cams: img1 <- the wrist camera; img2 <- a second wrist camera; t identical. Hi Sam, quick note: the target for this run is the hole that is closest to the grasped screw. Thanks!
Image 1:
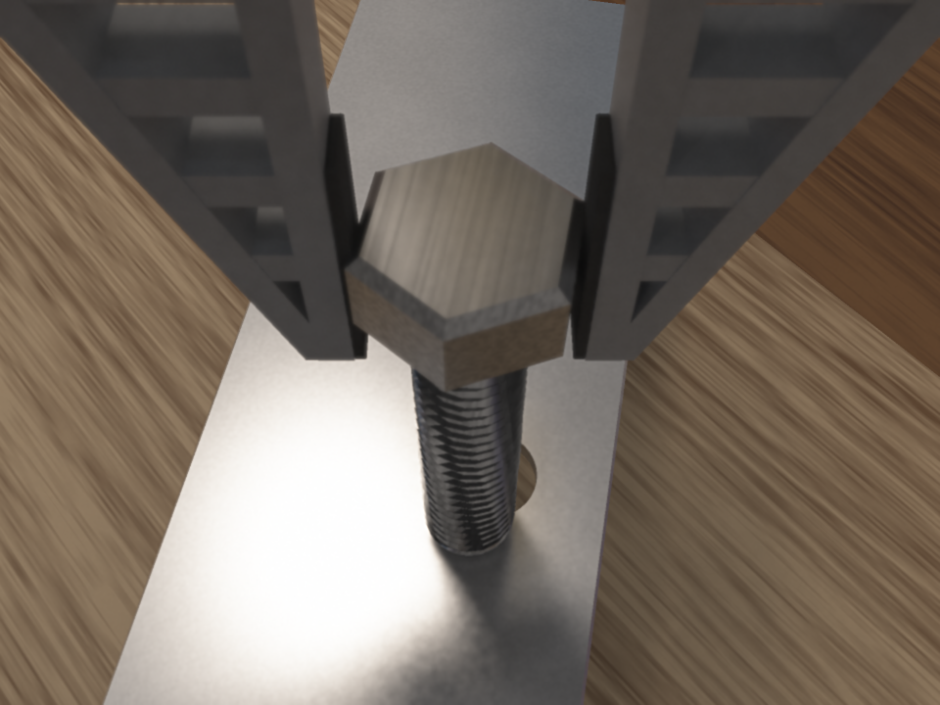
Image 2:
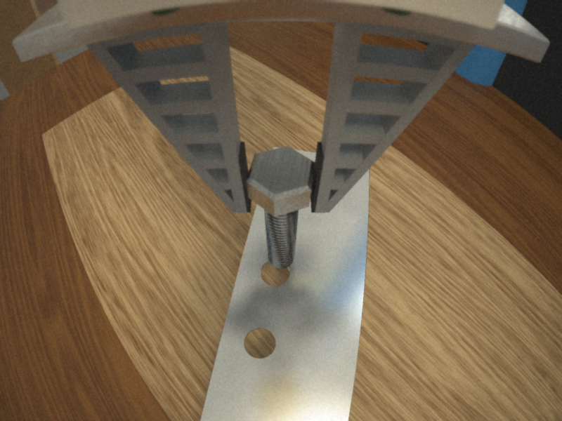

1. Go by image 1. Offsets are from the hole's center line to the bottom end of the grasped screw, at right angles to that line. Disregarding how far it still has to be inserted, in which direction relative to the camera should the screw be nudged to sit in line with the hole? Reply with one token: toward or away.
away
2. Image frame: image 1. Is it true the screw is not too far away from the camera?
Yes
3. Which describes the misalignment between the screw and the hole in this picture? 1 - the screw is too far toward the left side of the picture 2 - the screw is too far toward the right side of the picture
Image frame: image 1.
1
